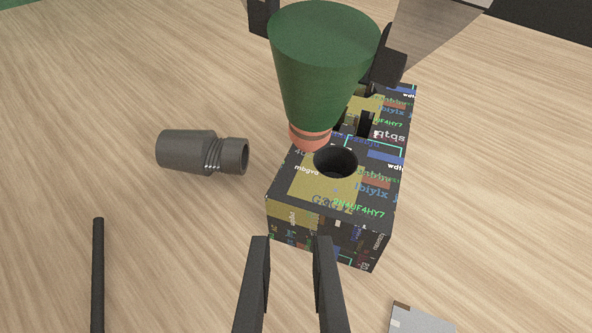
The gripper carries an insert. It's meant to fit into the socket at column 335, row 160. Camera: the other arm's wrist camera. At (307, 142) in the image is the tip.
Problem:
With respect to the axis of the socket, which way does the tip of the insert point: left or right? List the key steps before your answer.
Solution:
Tip at (307, 142)
50 mm back along its center line: (318, 68)
If it were straight, that would be at (312, 60)
The difference has a component of 7.7 px right
At about 2.34 px/mm, that's 7.7 / 2.34 = 3.3 mm
Its back end leans asin(3.3 / 50) = 4° that way, so its tip points left
=> Left
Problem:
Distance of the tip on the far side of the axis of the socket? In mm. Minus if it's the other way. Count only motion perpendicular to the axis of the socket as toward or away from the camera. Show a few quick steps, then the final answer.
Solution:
Tip at (307, 142), socket at (335, 160)
Gap along the axis ≈ 7.2 mm
Pushed straight in, it lands at (307, 151)
Its miss has a component of 6.3 px farther from the camera
Scale that way ≈ 1.29 px/mm
Offset = 6.3 / 1.29 = 4.9 mm
=> +4.9
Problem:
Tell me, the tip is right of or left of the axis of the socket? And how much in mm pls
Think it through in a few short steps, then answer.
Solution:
Tip at (307, 142), socket at (335, 160)
Gap along the axis ≈ 7.2 mm
Pushed straight in, it lands at (307, 151)
Its miss has a component of 29.1 px left
Scale that way ≈ 1.75 px/mm
Offset = 29.1 / 1.75 = 16.6 mm
=> Left, 16.6 mm
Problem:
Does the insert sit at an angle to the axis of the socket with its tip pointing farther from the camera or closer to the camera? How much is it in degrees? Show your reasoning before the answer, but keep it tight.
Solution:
If it were straight, the insert would be seen about 45° from end-on
It's seen about 39° from end-on
Its back end leans 45 - 39 = 6° closer to the camera, so its tip points farther from the camera
=> Farther, 6°
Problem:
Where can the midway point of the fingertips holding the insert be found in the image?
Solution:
(321, 54)
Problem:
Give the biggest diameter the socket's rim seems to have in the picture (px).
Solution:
42 px
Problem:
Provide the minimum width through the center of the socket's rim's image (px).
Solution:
31 px
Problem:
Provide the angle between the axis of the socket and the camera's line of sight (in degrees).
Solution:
42°
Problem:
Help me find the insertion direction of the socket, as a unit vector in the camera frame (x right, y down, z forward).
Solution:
[-0.01, 0.65, 0.76]
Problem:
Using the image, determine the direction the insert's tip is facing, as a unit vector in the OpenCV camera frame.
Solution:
[-0.06, 0.56, 0.83]
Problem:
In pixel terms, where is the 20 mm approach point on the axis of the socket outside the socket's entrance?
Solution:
(339, 135)
